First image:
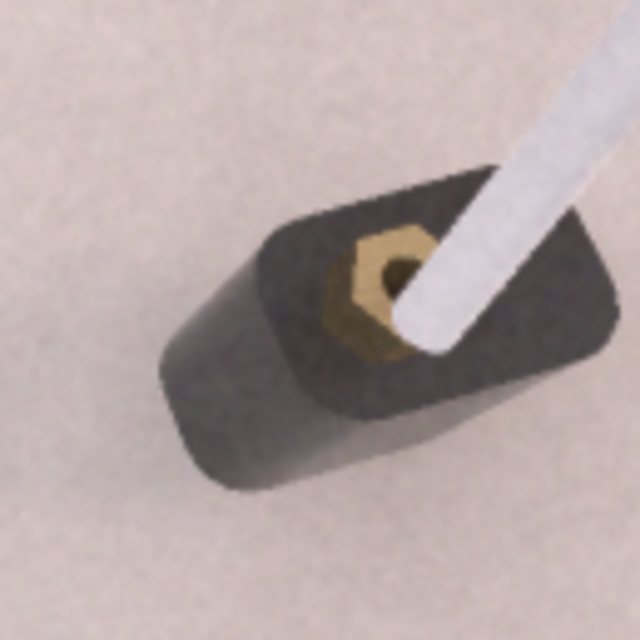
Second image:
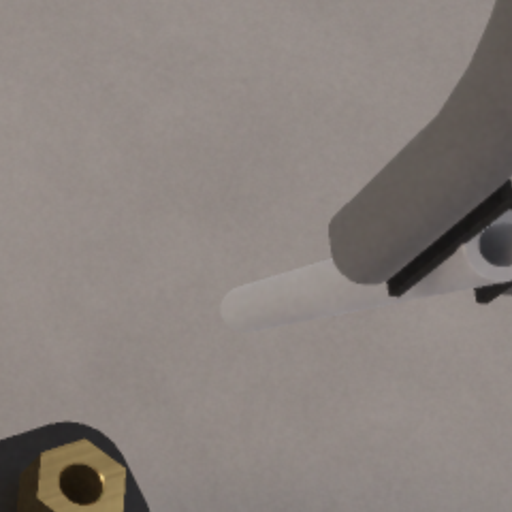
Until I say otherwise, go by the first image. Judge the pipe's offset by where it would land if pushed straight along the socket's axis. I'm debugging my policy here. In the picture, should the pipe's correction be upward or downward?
Upward
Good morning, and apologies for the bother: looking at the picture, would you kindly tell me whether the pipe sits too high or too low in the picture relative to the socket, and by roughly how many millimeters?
Too low, by 13.3 mm
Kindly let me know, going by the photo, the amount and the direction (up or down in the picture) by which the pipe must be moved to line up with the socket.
Up, 13.3 mm
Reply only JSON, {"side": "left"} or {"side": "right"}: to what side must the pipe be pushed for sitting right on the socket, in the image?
{"side": "right"}
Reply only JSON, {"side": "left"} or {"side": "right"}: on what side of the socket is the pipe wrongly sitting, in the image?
{"side": "left"}
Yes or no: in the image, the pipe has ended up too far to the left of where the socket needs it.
Yes
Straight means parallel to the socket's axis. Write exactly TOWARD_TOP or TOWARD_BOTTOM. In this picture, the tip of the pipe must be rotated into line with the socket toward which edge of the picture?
TOWARD_TOP
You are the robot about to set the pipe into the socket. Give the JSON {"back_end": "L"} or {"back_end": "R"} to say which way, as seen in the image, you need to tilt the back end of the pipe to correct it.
{"back_end": "L"}
